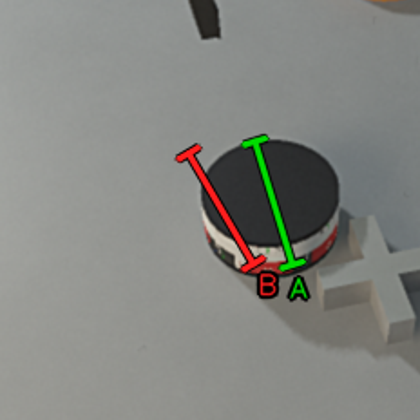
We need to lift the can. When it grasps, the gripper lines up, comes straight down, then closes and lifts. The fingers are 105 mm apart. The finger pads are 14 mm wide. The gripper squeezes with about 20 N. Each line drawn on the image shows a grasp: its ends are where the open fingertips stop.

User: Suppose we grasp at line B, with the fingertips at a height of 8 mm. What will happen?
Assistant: A finger hits the can on the way in.
